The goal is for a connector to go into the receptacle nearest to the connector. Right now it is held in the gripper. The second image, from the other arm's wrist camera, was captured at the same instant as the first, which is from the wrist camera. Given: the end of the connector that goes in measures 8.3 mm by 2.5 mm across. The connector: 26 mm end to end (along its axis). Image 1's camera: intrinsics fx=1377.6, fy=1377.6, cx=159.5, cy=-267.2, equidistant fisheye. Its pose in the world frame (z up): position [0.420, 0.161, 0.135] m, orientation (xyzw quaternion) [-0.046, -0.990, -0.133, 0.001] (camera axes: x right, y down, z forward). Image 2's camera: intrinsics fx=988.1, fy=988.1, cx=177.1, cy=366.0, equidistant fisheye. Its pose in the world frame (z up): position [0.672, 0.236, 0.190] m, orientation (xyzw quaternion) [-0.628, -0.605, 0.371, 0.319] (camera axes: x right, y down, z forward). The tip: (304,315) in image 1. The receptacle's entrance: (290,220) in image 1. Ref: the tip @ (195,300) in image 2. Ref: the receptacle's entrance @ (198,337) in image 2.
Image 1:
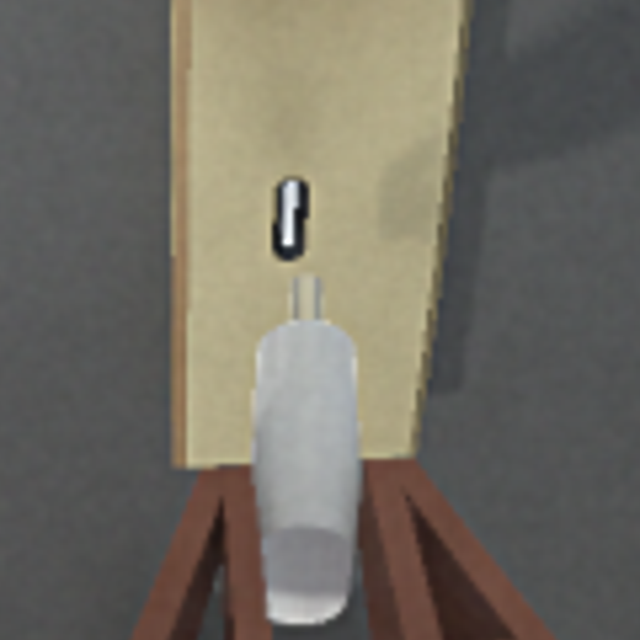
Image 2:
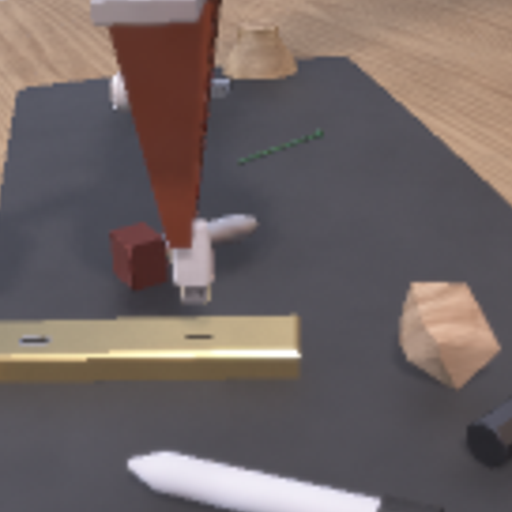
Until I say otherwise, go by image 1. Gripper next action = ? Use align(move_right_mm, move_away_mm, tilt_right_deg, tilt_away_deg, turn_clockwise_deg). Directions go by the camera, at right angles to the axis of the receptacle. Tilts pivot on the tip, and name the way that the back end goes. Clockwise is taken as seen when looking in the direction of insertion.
align(0.1, 0.1, 6, 1, 0)
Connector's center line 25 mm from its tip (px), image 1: (302,567)
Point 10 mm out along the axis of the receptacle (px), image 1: (303,294)
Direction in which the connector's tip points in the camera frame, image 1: [0.09, -0.27, 0.96]
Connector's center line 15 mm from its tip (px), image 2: (191,257)
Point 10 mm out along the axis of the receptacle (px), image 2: (196,307)
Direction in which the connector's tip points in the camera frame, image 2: [0.09, 0.79, 0.61]
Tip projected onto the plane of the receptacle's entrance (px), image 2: (198,337)
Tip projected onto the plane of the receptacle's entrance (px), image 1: (288,220)
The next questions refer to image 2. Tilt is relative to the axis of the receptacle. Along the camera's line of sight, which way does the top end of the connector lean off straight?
Toward the camera
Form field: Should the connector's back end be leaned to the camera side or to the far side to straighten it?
The back end should be leaned 6° to the far side.
